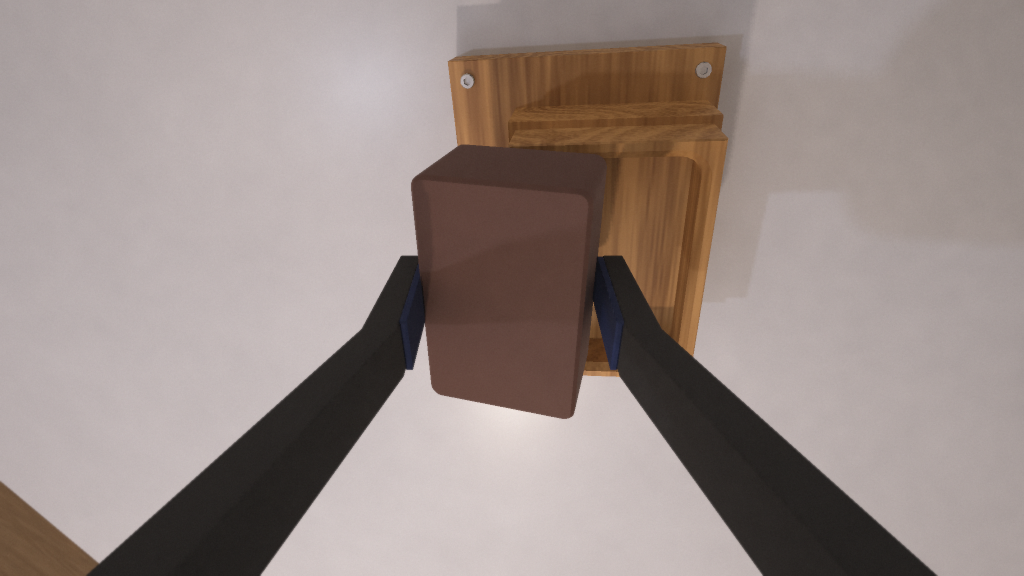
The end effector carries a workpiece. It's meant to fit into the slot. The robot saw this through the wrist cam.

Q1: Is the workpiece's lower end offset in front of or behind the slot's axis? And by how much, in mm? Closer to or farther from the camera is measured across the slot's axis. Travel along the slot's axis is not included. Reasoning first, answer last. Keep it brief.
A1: Leading end at (526, 259), slot at (609, 275)
Gap along the axis ≈ 4.8 mm
Pushed straight in, it lands at (527, 251)
Its miss has a component of 20.1 px toward the viewer
Scale that way ≈ 3.26 px/mm
Offset = 20.1 / 3.26 = 6.2 mm
=> in front, 6.2 mm
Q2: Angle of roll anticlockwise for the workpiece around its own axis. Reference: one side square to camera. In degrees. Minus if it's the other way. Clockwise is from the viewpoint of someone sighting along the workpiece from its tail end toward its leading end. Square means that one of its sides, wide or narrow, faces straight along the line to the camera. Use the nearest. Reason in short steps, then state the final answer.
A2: Across its leading end, its midline runs from (462, 251) to (593, 268)
Square to the camera, that would run from (467, 227) to (585, 291)
So it's rolled about 24° anticlockwise
=> +24
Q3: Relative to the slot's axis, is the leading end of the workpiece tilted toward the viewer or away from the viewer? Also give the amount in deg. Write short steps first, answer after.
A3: Leading end at (526, 259)
20 mm back along its center line: (505, 298)
If it were straight, that would be at (517, 300)
The difference has a component of 1.1 px toward the viewer
At about 3.7 px/mm, that's 1.1 / 3.7 = 0.3 mm
Its tail end leans asin(0.3 / 20) = 1° that way, so its leading end points away from the viewer
=> away, 1°
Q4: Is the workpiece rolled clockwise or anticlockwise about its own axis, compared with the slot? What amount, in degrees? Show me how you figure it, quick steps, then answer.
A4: Across its leading end, its midline runs from (462, 251) to (593, 268)
Matched to the slot, that would run from (463, 255) to (593, 264)
So it's rolled about 4° clockwise
=> clockwise, 4°
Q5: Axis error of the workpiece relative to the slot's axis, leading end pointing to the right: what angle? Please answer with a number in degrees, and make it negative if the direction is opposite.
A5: +8
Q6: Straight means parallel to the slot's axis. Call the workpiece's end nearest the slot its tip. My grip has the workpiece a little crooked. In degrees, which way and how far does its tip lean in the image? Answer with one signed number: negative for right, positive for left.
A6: -8°
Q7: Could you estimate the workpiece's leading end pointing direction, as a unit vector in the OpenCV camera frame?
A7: [0.26, -0.49, 0.83]
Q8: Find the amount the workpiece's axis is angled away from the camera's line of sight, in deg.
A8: 30°
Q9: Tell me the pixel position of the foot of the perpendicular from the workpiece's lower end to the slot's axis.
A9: (609, 284)
